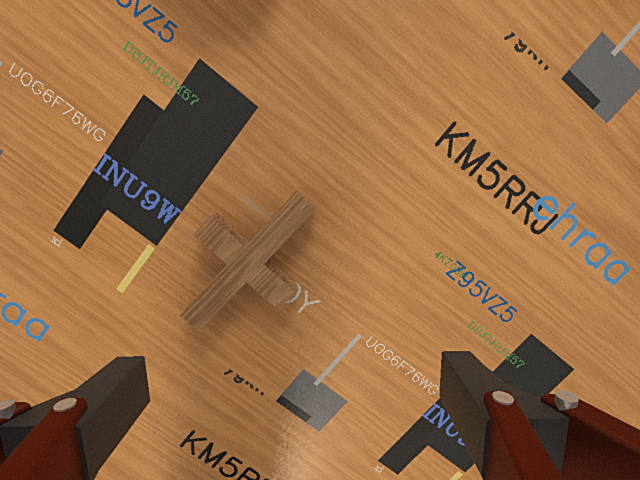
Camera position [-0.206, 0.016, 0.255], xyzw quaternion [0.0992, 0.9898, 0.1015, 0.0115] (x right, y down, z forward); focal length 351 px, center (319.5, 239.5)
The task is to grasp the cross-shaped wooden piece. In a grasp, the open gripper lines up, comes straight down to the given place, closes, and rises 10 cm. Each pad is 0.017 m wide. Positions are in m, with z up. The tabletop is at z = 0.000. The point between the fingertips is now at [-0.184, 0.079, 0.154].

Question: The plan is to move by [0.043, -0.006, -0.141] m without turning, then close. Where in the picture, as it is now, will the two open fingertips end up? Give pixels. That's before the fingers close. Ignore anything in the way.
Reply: [182, 266] and [313, 263]

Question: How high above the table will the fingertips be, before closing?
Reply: 0.013 m

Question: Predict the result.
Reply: It's held firmly, and lifts cleanly.

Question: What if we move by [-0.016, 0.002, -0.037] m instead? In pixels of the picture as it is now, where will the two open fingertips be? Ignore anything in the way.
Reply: [227, 324] and [450, 320]

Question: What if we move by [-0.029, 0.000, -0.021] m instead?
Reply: [248, 332] and [499, 328]

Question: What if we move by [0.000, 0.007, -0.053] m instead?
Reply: [206, 327] and [405, 324]

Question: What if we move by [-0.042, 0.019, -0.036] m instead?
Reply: [296, 350] and [516, 346]

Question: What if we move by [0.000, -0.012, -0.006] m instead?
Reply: [146, 336] and [429, 332]

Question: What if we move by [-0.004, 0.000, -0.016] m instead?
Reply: [179, 351] and [438, 347]
